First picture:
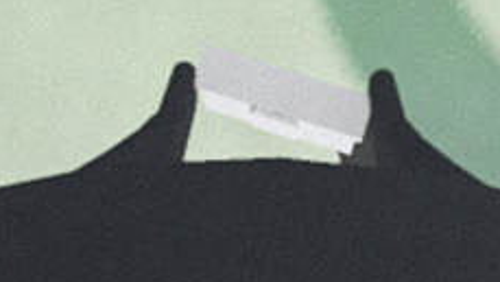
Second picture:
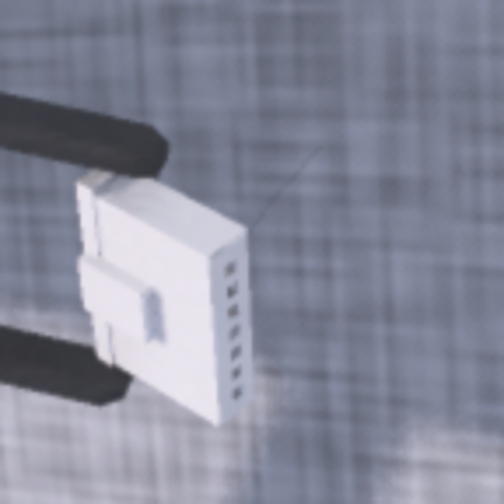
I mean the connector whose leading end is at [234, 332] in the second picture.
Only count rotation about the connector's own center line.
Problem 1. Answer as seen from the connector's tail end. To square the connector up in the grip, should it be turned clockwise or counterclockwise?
counterclockwise
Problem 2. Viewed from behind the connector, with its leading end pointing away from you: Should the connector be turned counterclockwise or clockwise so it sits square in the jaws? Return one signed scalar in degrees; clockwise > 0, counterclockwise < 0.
-16
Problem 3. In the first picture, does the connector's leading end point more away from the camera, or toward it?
away
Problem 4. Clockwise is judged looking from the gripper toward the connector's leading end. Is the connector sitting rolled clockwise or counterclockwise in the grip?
clockwise
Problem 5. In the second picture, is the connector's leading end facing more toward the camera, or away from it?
toward
